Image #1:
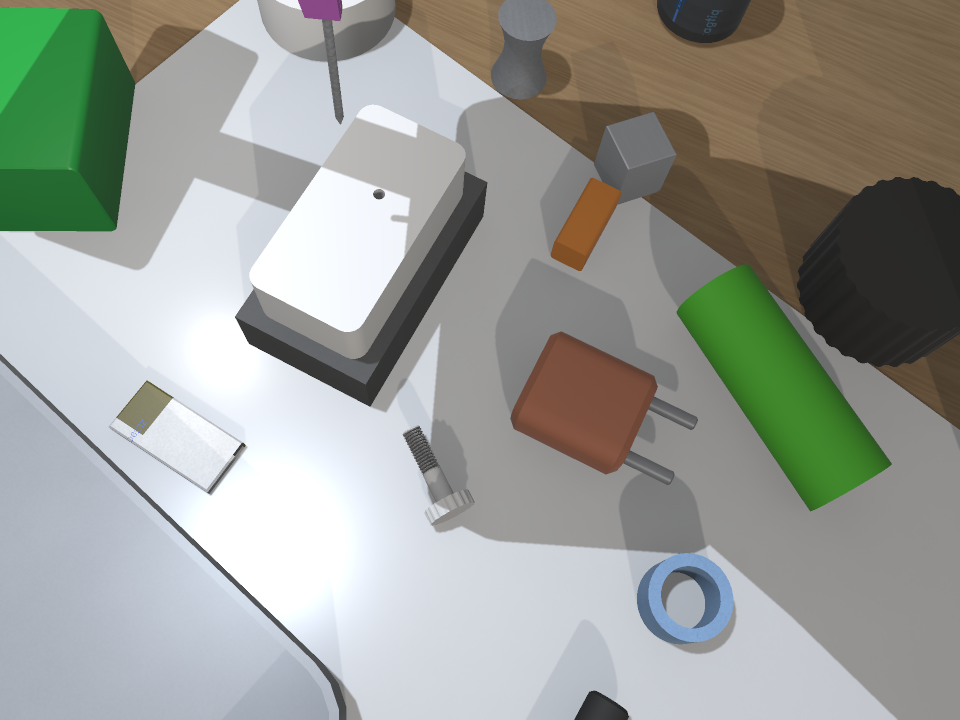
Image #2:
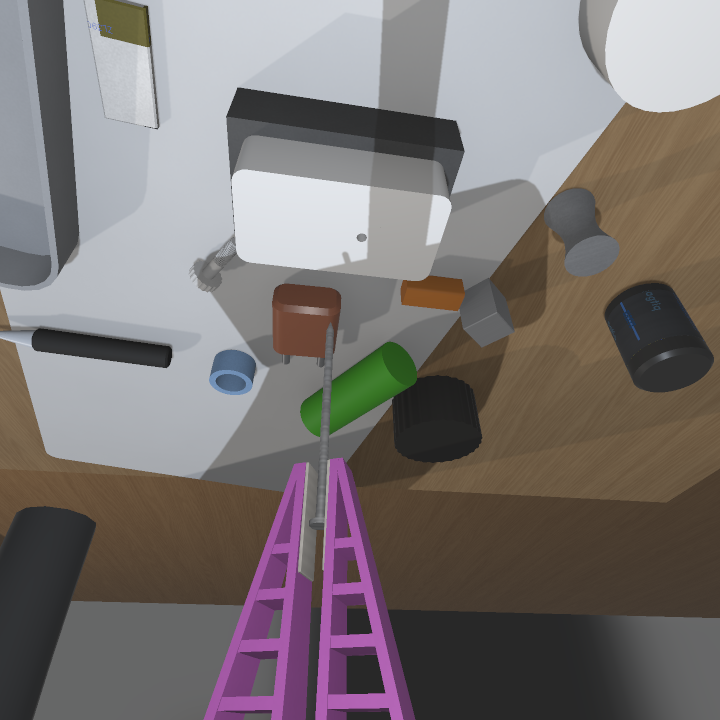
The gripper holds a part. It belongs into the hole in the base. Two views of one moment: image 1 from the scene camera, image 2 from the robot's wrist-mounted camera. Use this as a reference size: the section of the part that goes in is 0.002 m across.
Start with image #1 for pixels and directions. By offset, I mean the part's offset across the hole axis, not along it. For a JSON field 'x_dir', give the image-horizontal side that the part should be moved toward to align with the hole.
right
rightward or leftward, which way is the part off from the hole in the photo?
leftward
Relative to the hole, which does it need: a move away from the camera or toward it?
away
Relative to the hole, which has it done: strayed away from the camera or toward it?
toward
